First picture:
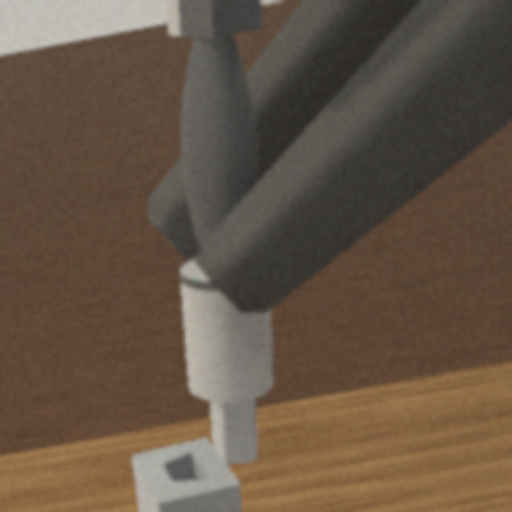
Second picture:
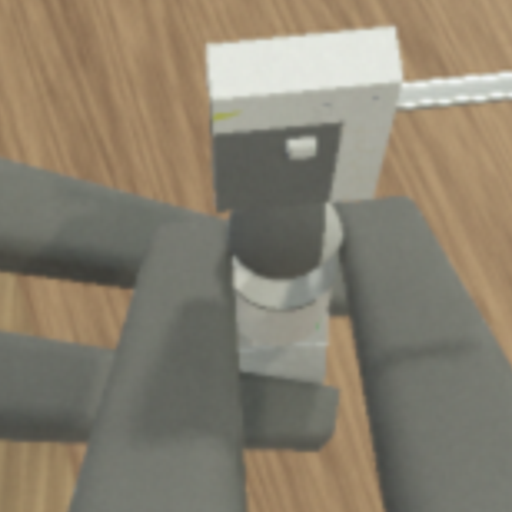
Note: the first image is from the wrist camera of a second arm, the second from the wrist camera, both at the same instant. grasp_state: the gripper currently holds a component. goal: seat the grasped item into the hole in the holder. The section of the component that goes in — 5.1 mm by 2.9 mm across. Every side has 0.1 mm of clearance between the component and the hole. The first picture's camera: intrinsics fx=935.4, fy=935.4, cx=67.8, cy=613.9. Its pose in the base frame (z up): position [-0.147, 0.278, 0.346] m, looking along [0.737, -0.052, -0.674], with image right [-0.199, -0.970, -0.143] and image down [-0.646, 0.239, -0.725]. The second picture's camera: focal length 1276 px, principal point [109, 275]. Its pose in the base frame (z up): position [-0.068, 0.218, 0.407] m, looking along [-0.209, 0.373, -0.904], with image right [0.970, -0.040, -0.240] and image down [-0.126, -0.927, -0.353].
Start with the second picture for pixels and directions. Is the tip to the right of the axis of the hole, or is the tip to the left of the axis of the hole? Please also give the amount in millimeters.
0.1 mm right
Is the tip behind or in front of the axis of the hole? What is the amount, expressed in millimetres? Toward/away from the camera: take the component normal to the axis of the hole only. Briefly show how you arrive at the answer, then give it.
The second picture: tip at [276, 330], hole at [272, 283]
The first picture: tip at [233, 454], hole at [183, 468]
Let g be the gap along the axis, d the offset away from the second picture's camera, and s the offset to the right in the second picture
s ≈ 0.1 mm
In the second picture it looks -4.3 mm out along the axis: 0.36 g + 0.93 d = -4.3
In the first picture it looks 0.8 mm out along the axis: 0.88 g - 0.1 d + 0.47 s = 0.8
Solving: g = 0.3 mm, d = -4.7 mm
=> 4.7 mm in front
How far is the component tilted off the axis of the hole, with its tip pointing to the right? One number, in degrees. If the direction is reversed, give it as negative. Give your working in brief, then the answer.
Tip at [276, 330]
30 mm back along its center line: [289, 198]
If it were straight, that would be at [267, 191]
The difference has a component of 21.7 px to the right
At about 14.61 px/mm, that's 21.7 / 14.61 = 1.5 mm
Its back end leans asin(1.5 / 30) = 3° that way, so its tip points to the left
=> -3
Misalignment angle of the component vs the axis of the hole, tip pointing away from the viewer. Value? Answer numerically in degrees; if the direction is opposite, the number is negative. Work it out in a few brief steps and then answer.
If it were straight, the component would be seen about 19° from end-on
It's seen about 18° from end-on
Its back end leans 19 - 18 = 1° toward the viewer, so its tip points away from the viewer
=> 1
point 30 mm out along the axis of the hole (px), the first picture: [148, 97]
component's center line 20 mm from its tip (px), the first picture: [222, 221]
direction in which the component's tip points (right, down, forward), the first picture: [0.14, 0.82, 0.55]
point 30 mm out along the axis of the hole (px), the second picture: [262, 132]
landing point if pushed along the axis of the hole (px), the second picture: [276, 331]
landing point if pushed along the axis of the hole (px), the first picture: [234, 457]
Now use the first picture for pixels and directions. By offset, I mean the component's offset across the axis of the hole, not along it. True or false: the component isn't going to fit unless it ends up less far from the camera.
True
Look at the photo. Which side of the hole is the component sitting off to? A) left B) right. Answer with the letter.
B
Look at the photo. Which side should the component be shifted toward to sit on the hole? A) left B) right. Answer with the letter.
A
